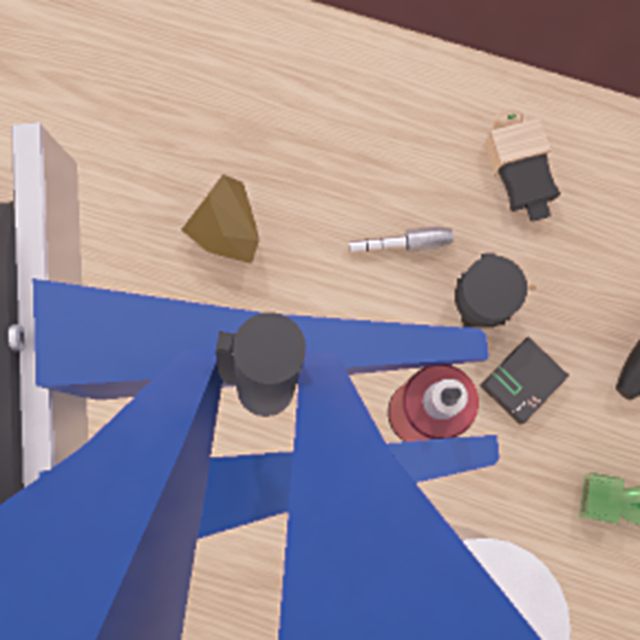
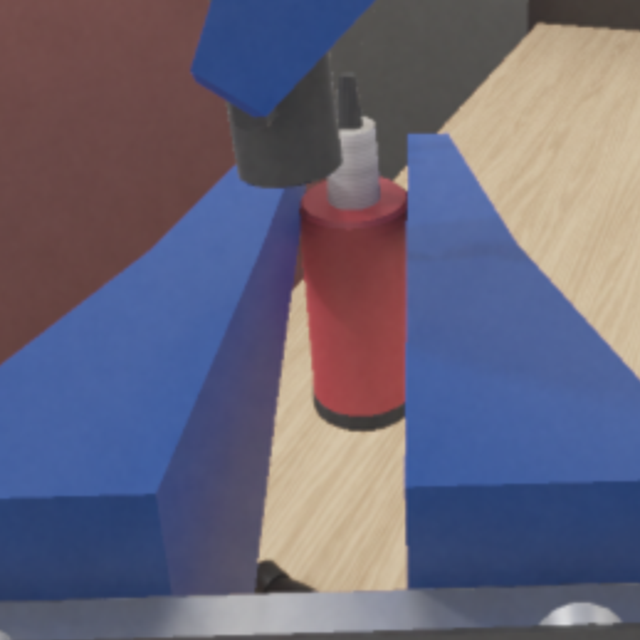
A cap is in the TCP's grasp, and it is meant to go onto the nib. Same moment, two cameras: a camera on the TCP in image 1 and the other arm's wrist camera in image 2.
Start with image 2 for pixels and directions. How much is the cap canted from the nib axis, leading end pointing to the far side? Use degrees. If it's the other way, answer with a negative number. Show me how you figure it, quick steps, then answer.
If it were straight, the cap would be seen about 65° from end-on
It's seen about 70° from end-on
Its back end leans 70 - 65 = 5° to the far side, so its leading end points to the near side
Answer: -5
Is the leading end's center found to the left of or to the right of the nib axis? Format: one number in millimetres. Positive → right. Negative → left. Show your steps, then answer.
Leading end at [291, 169], nib at [346, 74]
Gap along the axis ≈ 2.3 mm
Pushed straight on, it lands at [293, 191]
Its miss has a component of 60.7 px left
Scale that way ≈ 9.04 px/mm
Offset = 60.7 / 9.04 = 6.7 mm
Answer: -6.7
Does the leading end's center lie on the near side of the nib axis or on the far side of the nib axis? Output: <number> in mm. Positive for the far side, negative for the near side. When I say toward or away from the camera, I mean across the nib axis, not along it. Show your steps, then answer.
Leading end at [291, 169], nib at [346, 74]
Gap along the axis ≈ 2.3 mm
Pushed straight on, it lands at [293, 191]
Its miss has a component of 110.0 px to the near side
Scale that way ≈ 3.41 px/mm
Offset = 110.0 / 3.41 = 32.3 mm
Answer: -32.3
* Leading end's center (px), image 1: [265, 388]
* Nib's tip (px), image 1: [455, 393]
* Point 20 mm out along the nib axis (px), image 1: [477, 380]
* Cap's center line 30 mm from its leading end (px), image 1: [269, 350]
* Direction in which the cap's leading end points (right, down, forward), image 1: [-0.09, 0.24, 0.97]
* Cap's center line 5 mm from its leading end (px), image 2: [283, 119]
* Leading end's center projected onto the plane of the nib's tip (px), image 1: [266, 389]
